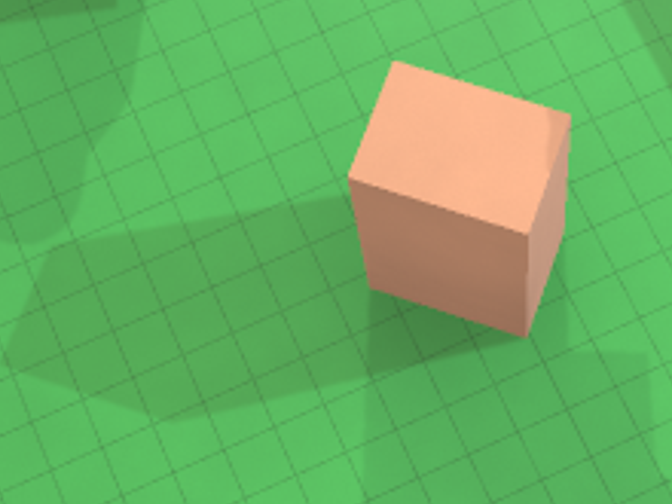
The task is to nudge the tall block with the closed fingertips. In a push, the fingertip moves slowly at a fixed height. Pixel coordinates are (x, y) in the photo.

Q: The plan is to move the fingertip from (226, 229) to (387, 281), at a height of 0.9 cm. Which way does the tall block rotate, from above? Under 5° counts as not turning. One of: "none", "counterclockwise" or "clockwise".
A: counterclockwise

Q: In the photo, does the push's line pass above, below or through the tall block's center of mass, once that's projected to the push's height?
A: Below it

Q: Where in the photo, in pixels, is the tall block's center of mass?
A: (463, 206)
